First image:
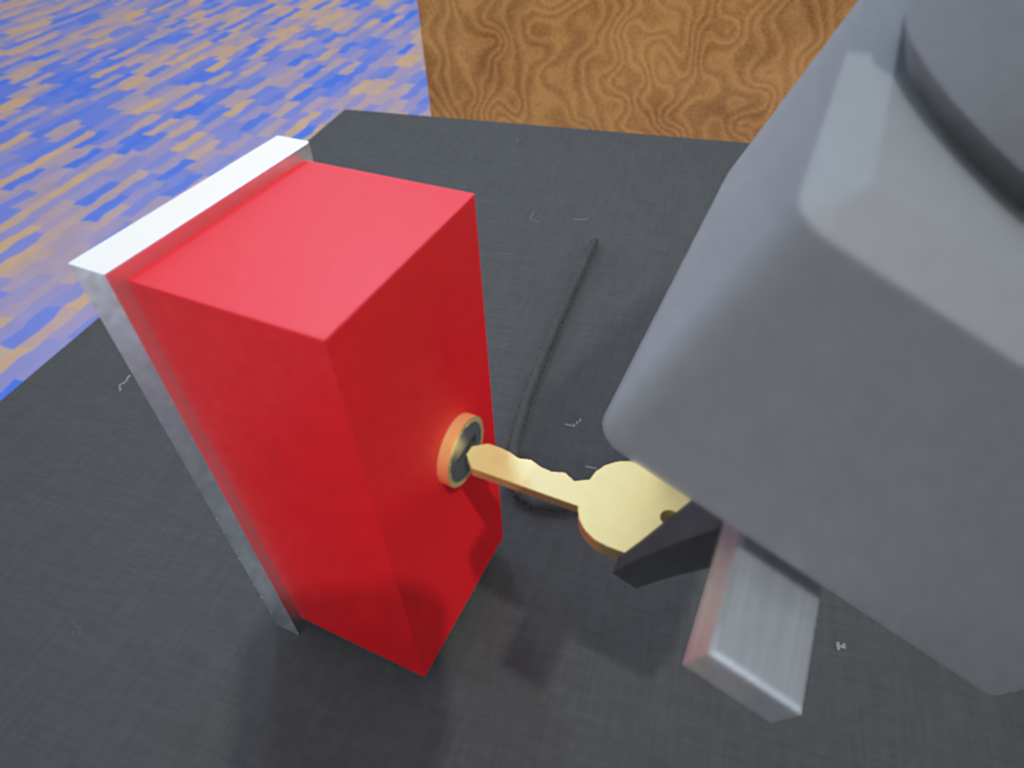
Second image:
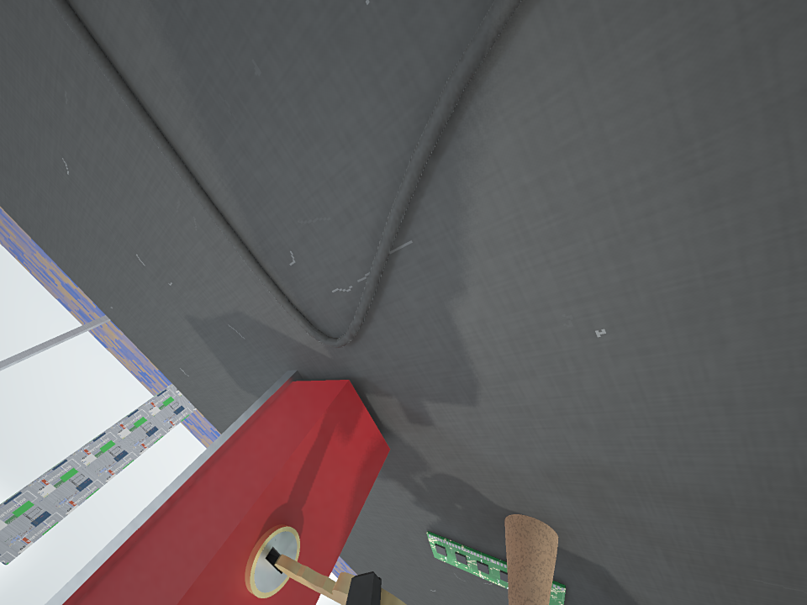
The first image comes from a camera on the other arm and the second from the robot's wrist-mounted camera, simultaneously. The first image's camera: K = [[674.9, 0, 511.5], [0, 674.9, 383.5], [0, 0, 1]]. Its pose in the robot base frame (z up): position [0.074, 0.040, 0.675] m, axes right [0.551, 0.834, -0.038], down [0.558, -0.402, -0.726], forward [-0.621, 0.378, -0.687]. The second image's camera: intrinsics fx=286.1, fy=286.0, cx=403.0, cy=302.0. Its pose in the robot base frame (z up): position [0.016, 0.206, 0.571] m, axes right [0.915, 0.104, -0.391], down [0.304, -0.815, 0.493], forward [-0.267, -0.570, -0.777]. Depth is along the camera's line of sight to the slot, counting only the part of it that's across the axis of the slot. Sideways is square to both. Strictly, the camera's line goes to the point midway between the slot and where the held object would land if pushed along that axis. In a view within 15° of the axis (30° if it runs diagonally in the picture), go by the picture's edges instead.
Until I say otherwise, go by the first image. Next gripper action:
It's lined up and straight, so guide it straight in.
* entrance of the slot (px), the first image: (466, 451)
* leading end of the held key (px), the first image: (469, 454)
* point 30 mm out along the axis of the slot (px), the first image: (588, 494)
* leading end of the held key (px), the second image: (279, 562)
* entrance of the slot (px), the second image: (277, 560)
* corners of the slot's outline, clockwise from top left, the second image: (272, 546), (288, 562), (281, 574), (264, 558)
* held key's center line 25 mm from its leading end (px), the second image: (336, 590)
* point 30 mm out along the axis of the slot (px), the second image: (346, 596)
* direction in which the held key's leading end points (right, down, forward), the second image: [-0.84, 0.17, 0.52]
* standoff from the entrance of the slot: 1.1 mm
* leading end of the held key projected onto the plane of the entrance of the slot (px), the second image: (277, 561)
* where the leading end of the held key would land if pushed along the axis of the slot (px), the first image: (465, 452)
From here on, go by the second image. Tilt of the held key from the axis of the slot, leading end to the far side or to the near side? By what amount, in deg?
0°
